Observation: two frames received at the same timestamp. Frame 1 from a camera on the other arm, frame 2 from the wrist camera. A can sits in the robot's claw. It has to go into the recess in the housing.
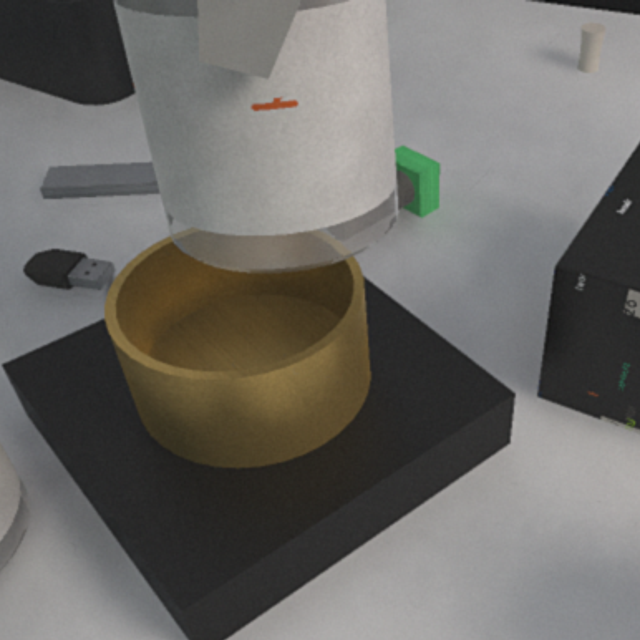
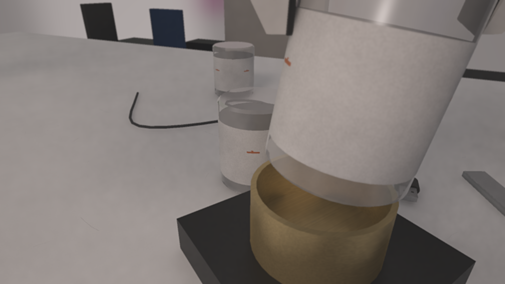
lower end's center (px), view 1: (287, 223)
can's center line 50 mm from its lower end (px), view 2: (375, 36)
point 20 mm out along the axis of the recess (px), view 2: (326, 148)
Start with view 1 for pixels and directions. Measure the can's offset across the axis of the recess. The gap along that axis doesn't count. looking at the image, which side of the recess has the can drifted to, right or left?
right
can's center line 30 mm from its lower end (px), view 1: (268, 102)
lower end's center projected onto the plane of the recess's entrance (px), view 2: (327, 206)
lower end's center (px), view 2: (333, 165)
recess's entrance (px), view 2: (321, 185)
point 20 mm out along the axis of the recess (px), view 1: (223, 227)
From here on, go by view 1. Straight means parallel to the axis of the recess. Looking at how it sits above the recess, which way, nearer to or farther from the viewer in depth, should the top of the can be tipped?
Toward the viewer
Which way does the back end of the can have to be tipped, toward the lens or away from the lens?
Toward the lens
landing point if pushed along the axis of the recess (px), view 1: (296, 288)
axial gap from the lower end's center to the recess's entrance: 20.7 mm
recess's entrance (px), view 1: (236, 290)
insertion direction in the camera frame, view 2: [-0.01, 0.89, 0.45]
